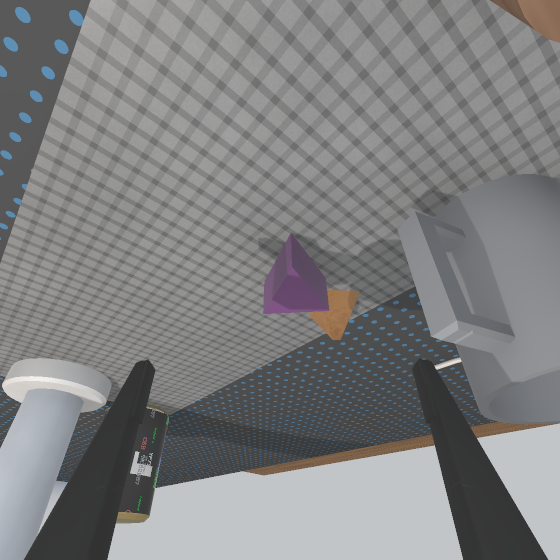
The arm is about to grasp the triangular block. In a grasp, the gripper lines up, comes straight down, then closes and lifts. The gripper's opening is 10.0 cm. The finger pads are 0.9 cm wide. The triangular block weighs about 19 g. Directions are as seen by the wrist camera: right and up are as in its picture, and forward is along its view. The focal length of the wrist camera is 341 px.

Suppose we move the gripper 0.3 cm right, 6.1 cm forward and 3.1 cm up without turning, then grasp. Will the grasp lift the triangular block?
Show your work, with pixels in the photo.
Open fingertips: [198, 281] and [376, 280]
Their height above the table: 1.9 cm
Way in: clear.
The fingers overlap it by 0.7 cm from their tips.
Width at the pads: 2.1 cm
Once gripped, the pads press on it about 25° from head-on.
Weight: about 19 g
Center of mass: [294, 281], 0.8 cm horizontally from the middle of where it's gripped
The pads can hold that.
Answer: Yes
